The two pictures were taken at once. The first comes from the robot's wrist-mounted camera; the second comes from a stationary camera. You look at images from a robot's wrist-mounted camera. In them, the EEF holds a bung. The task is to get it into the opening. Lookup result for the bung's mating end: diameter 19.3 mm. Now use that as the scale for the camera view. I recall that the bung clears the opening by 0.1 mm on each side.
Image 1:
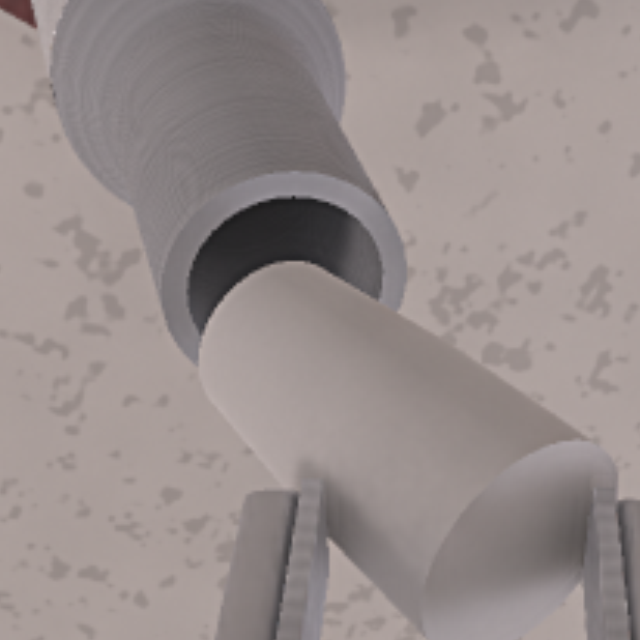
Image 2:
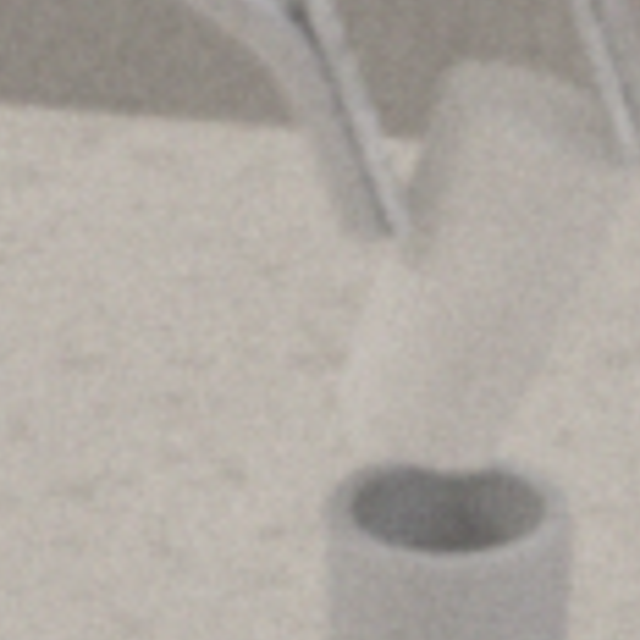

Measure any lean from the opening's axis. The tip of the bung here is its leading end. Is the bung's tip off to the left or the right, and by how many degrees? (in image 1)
The left, 20°
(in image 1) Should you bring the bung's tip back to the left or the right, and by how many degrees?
The right, 20°
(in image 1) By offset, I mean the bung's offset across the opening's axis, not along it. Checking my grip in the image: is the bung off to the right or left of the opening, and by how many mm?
Left, 3.0 mm
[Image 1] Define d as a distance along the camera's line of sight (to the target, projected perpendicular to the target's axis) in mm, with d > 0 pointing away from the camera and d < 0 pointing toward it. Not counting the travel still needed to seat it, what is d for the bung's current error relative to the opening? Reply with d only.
-1.0
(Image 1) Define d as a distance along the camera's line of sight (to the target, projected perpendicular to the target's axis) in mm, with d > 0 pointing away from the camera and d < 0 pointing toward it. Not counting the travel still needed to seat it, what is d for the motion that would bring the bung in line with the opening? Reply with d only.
1.0
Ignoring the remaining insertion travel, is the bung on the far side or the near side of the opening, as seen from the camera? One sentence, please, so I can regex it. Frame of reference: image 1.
It is on the near side.
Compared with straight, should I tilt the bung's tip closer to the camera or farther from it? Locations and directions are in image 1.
Farther from the camera.
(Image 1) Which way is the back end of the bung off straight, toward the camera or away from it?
Away from the camera, by 6°.
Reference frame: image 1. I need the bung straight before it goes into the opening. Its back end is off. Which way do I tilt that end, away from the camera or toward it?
Toward the camera.
